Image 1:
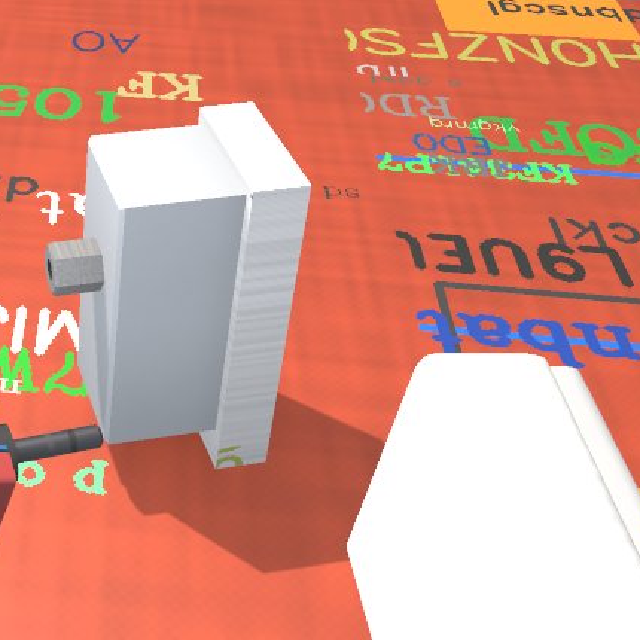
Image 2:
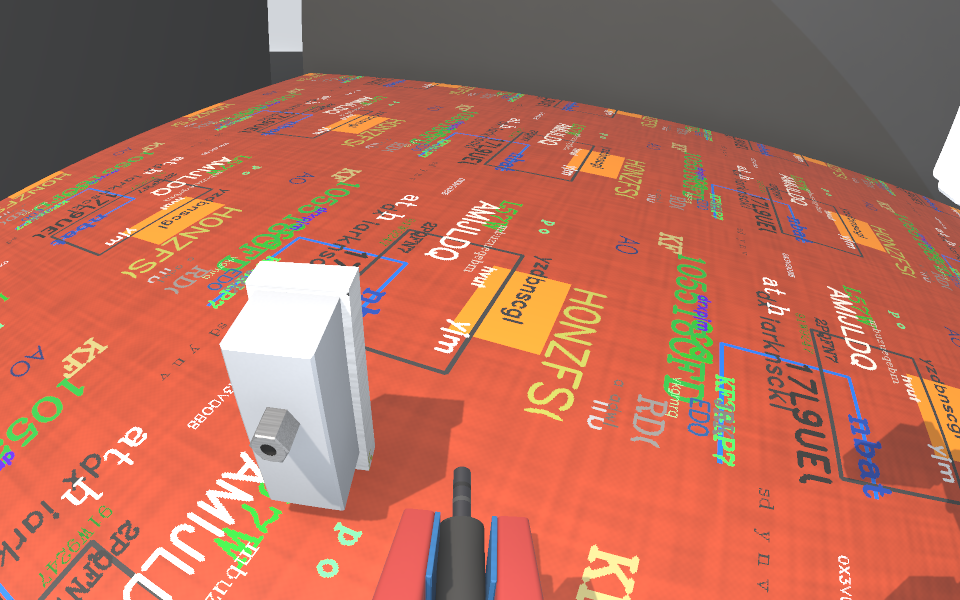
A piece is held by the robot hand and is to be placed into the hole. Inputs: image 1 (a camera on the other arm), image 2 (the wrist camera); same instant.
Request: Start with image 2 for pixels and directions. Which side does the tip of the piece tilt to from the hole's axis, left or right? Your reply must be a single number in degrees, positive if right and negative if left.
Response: -3

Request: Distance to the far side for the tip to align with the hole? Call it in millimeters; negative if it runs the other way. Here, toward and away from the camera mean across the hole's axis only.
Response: 14.4

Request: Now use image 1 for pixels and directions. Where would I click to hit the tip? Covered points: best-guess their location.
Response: (100, 435)

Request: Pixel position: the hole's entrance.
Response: (49, 269)

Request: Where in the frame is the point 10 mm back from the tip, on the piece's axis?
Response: (36, 447)

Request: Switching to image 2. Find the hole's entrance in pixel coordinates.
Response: (268, 450)

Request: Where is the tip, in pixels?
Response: (462, 470)

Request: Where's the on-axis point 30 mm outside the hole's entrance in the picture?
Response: (223, 565)

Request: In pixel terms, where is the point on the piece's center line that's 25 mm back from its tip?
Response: (460, 579)

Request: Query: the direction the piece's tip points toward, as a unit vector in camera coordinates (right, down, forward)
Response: [-0.01, -0.57, 0.82]

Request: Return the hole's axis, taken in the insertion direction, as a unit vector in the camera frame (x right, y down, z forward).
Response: [0.05, -0.56, 0.83]

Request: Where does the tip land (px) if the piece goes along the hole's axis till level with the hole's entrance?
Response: (462, 461)

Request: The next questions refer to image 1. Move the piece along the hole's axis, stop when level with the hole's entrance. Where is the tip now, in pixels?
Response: (115, 433)

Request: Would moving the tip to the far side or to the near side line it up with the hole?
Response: far side

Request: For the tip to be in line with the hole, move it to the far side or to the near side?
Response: far side
